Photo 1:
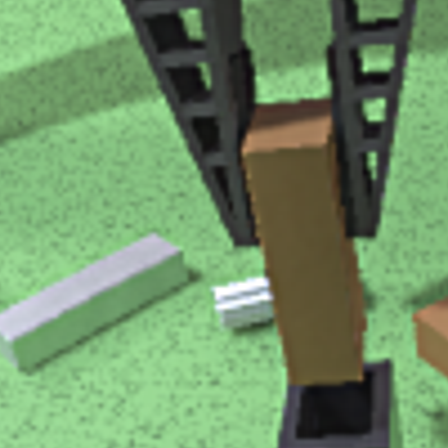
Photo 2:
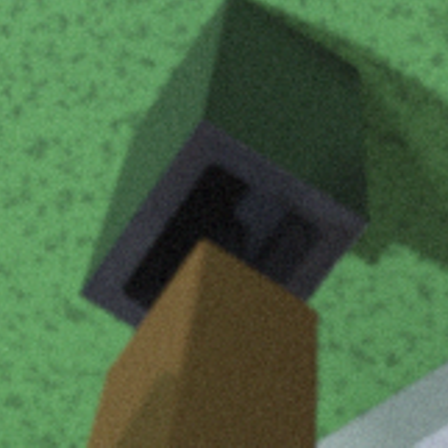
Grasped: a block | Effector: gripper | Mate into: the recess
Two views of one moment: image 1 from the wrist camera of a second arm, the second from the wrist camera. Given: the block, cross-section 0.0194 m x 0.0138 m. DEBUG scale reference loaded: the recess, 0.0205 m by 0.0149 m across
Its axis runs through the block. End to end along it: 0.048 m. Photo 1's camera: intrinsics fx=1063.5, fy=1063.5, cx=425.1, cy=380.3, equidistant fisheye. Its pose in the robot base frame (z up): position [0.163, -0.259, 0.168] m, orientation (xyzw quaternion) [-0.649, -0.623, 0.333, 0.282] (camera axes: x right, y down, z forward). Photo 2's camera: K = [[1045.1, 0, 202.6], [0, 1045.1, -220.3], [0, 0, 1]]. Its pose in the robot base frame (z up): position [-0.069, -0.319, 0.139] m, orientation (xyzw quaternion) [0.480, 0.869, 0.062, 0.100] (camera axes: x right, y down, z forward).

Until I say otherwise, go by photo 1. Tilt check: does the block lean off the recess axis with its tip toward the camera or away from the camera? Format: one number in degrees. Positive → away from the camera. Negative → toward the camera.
0
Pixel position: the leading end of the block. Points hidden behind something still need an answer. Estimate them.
(329, 351)
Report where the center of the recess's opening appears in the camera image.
(336, 403)
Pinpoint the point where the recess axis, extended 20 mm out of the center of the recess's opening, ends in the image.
(322, 320)
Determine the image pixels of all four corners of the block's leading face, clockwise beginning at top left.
(298, 324), (367, 319), (362, 380), (288, 385)
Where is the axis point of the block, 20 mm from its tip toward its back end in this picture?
(313, 262)
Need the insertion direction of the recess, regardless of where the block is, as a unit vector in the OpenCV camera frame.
[0.08, 0.78, 0.62]
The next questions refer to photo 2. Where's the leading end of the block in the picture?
(210, 344)
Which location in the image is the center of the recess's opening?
(219, 262)
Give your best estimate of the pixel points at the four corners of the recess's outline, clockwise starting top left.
(211, 159), (326, 231), (227, 360), (117, 292)
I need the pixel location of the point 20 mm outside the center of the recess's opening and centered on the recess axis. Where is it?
(198, 401)
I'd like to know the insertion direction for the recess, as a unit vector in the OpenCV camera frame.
[0.11, -0.20, 0.97]
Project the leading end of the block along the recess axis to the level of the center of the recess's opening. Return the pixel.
(223, 262)
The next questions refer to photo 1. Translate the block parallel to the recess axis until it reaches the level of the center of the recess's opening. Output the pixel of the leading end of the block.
(337, 402)
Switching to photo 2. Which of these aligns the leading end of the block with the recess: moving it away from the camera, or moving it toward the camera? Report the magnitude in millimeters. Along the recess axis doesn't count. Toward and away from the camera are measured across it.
0.1 mm away
